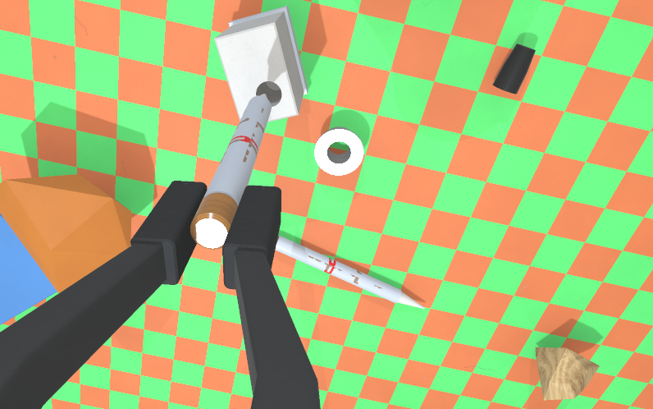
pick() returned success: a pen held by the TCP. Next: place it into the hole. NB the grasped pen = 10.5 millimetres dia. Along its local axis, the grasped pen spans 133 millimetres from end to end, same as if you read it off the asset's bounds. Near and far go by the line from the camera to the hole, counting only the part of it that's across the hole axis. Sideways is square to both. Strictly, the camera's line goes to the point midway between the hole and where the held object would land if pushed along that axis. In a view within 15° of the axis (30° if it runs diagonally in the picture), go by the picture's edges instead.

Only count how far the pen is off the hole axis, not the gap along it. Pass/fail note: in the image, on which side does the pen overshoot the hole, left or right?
Left
